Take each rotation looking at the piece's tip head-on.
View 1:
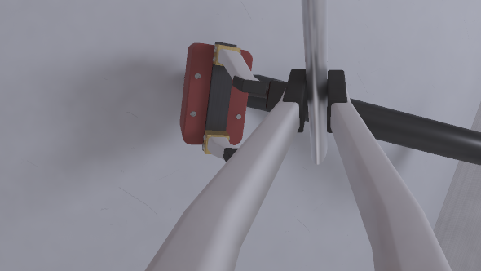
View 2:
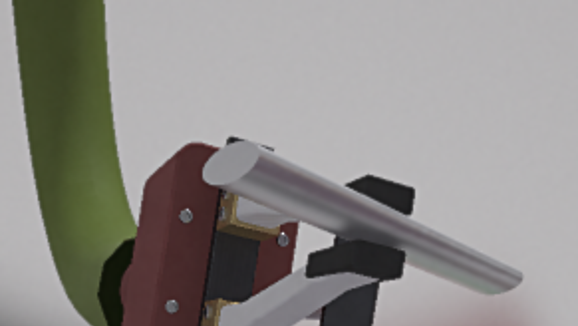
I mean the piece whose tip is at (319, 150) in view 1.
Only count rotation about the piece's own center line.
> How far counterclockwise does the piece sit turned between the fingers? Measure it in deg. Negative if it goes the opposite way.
6
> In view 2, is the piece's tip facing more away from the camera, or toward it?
toward
